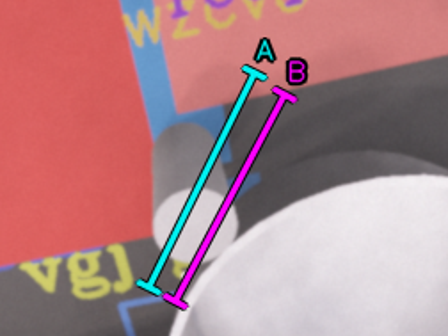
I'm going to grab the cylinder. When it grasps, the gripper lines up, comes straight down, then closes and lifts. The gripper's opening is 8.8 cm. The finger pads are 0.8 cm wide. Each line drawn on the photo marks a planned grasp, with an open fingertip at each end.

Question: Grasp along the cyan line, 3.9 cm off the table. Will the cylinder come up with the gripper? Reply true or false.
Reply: true
